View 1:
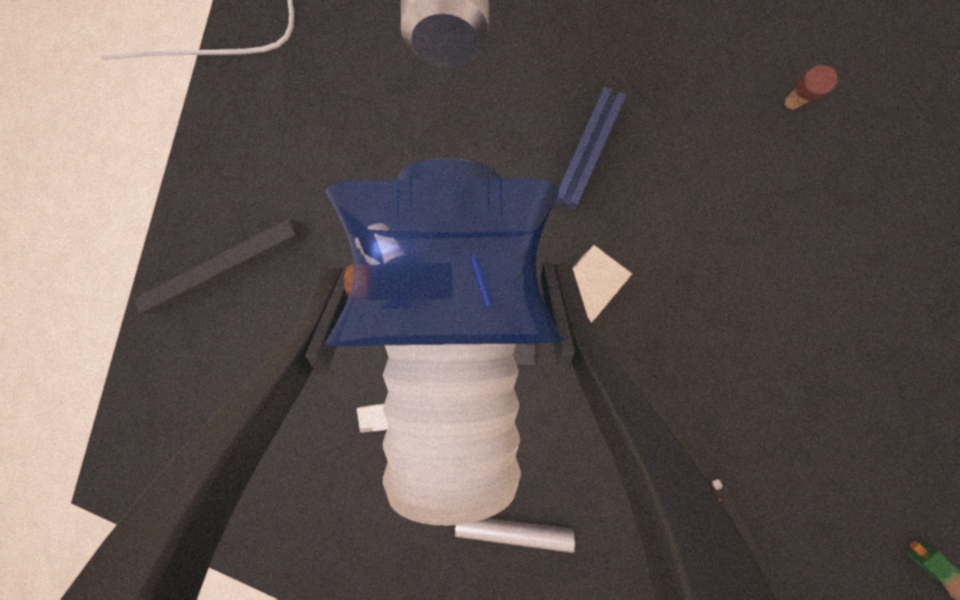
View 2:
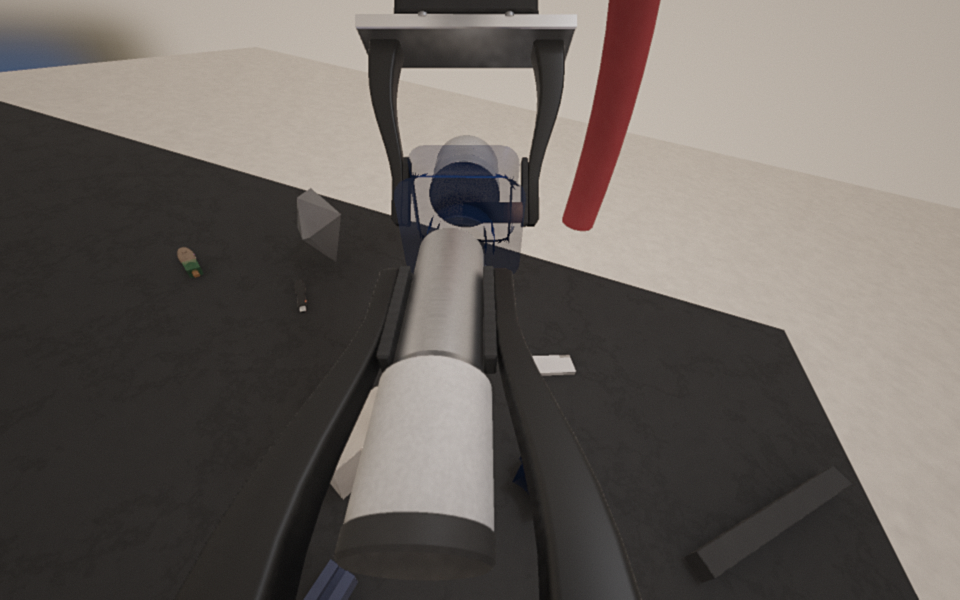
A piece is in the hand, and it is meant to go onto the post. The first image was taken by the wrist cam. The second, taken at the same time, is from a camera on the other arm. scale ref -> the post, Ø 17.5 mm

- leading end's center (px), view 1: [450, 181]
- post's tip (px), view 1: [445, 43]
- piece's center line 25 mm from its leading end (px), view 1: [451, 285]
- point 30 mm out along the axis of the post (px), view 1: [446, 189]
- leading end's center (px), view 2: [460, 247]
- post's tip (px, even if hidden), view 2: [451, 251]
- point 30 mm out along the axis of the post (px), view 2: [457, 199]
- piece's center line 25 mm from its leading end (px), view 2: [463, 211]
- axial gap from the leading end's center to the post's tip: 23 mm
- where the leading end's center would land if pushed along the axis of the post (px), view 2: [456, 290]
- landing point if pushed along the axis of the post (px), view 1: [449, 91]
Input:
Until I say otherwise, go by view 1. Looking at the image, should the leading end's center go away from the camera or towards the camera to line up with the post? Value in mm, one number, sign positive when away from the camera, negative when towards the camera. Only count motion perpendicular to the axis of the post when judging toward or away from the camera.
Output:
-15
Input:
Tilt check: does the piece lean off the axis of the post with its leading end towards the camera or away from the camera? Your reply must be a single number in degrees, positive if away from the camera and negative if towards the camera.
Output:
0
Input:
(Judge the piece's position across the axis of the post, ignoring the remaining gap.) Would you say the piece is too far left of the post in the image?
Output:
No
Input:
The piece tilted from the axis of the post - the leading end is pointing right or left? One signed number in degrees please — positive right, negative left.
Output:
0
